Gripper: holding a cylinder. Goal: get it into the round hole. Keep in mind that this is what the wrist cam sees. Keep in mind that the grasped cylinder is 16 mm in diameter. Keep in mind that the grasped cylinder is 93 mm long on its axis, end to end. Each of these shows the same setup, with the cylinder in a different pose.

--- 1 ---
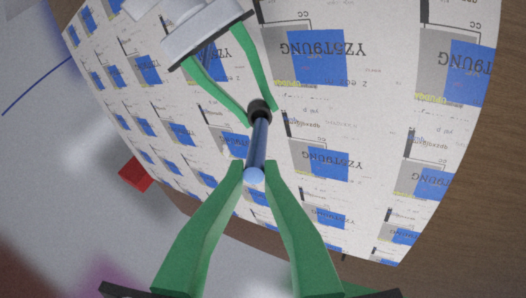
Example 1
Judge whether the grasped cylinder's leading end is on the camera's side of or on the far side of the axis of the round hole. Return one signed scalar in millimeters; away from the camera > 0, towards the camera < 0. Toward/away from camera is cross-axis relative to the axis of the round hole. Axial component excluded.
-1.0
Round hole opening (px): [260, 118]

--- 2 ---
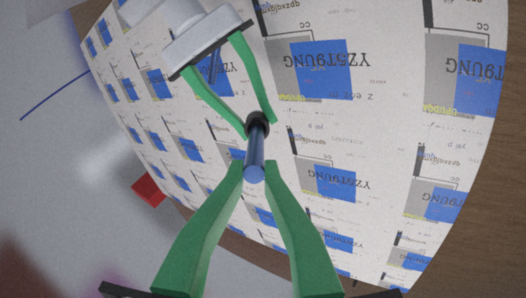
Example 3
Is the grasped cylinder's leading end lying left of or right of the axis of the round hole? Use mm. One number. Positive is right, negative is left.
0.0
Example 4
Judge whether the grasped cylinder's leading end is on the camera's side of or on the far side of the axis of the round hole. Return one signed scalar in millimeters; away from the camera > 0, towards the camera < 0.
0.0
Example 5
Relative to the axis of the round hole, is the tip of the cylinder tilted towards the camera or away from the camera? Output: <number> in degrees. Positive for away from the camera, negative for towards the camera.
0.0
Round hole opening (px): [256, 129]

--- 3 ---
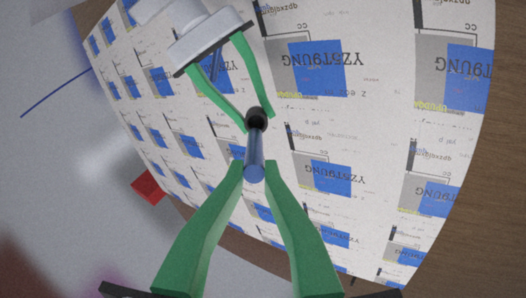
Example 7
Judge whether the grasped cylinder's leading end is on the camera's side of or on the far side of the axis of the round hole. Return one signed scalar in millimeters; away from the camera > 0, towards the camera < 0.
4.6
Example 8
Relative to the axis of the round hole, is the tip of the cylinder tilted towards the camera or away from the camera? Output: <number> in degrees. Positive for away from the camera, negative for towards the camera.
2.4
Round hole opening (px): [256, 123]
